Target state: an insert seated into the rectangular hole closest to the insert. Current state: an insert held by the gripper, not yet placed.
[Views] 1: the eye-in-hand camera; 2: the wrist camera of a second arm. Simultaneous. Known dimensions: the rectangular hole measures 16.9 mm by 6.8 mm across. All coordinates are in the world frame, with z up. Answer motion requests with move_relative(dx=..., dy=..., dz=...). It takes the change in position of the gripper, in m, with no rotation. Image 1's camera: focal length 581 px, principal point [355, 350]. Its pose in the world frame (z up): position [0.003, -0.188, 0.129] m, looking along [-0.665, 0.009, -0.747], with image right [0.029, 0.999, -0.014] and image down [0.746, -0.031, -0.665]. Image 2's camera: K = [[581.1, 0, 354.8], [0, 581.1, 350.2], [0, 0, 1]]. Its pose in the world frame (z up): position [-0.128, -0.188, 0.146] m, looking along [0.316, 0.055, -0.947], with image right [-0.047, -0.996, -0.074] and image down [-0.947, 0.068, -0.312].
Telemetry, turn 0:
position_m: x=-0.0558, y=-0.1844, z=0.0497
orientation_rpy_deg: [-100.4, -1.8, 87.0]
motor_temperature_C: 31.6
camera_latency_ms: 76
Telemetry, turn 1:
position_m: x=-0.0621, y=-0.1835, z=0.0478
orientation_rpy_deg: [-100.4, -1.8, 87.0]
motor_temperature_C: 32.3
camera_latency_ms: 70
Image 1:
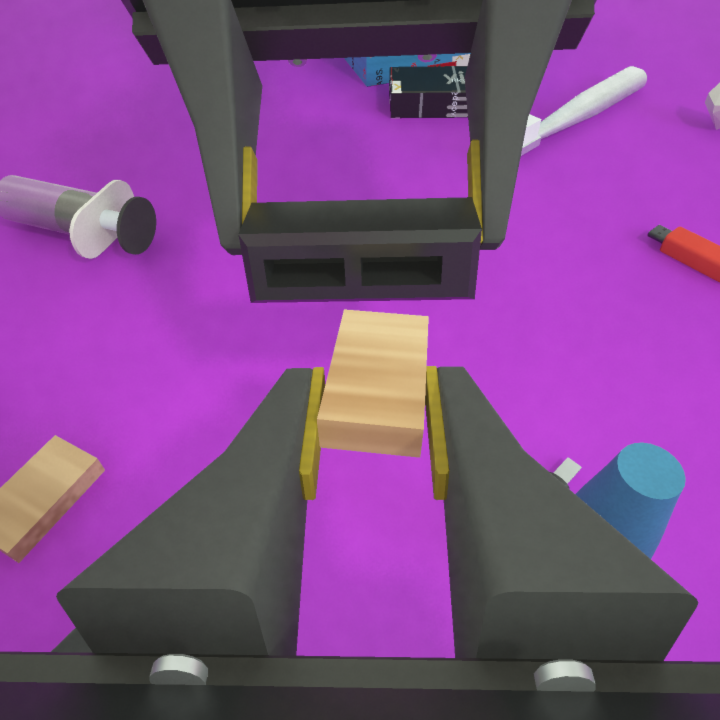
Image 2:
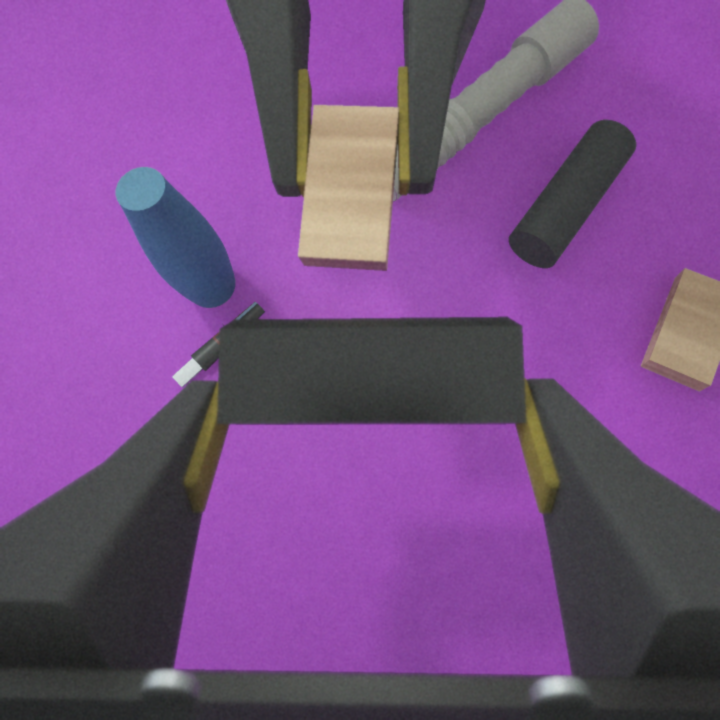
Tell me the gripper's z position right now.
0.0478

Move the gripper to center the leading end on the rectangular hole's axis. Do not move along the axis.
move_relative(dx=-0.0007, dy=0.0034, dz=0.0050)

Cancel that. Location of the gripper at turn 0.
x=-0.0558, y=-0.1844, z=0.0497
